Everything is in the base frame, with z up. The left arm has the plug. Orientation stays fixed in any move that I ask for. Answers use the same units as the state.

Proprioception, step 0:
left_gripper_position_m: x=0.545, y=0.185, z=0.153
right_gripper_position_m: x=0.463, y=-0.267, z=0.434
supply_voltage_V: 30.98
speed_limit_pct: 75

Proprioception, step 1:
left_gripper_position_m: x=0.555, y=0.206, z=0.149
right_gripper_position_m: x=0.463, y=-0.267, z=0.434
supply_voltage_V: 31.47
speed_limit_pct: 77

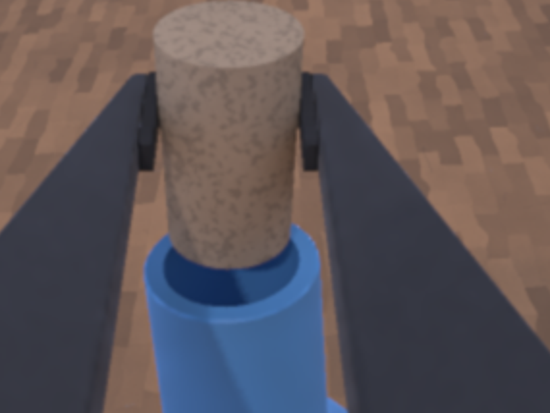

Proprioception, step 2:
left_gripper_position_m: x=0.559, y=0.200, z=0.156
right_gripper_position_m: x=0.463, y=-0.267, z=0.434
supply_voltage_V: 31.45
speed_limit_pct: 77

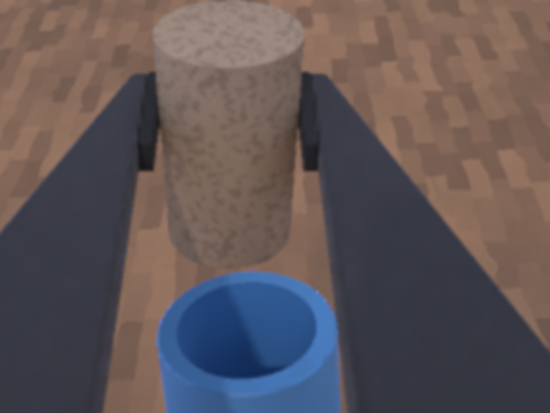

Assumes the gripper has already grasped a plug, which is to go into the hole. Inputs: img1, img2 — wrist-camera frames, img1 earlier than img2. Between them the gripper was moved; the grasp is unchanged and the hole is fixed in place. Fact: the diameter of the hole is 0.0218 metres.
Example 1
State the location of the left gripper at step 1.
x=0.555, y=0.206, z=0.149
